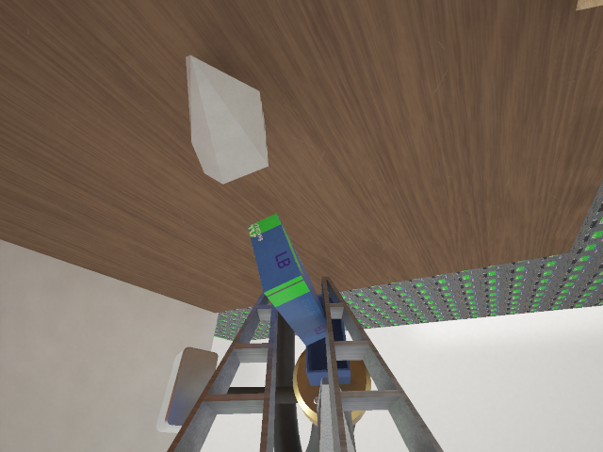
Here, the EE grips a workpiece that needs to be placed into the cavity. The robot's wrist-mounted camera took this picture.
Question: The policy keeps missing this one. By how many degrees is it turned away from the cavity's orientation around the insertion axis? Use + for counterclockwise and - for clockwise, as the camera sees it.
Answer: 16.6°

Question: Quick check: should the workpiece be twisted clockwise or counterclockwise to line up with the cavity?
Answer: clockwise

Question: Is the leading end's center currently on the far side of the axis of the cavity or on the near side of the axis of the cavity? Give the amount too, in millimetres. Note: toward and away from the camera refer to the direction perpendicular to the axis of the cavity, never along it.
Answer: 2.9 mm to the far side

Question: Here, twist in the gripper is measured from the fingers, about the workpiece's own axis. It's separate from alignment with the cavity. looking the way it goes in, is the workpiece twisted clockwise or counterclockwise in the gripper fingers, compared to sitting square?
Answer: counterclockwise

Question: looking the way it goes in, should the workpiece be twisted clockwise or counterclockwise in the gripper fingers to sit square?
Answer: clockwise

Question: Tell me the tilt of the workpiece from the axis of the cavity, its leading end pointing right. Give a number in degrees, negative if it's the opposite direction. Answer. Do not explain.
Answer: 10.1

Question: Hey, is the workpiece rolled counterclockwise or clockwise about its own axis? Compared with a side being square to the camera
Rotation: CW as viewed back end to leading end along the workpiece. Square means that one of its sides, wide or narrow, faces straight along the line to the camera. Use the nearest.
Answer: clockwise

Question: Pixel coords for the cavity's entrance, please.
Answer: x=324, y=328

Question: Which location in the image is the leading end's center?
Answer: x=307, y=306

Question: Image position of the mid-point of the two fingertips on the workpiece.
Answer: x=300, y=280

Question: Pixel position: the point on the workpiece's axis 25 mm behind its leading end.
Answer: x=292, y=282

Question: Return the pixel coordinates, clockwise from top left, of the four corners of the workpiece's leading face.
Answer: x=286, y=285, x=308, y=274, x=333, y=333, x=306, y=346

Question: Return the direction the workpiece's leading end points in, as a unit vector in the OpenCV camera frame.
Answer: [0.30, 0.67, 0.68]

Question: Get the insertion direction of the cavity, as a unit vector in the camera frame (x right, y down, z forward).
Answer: [0.13, 0.70, 0.70]

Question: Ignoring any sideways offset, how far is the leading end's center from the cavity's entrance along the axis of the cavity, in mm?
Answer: 24.4 mm

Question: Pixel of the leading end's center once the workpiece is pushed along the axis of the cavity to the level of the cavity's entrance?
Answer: x=311, y=326

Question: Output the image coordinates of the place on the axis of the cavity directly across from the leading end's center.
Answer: x=321, y=309
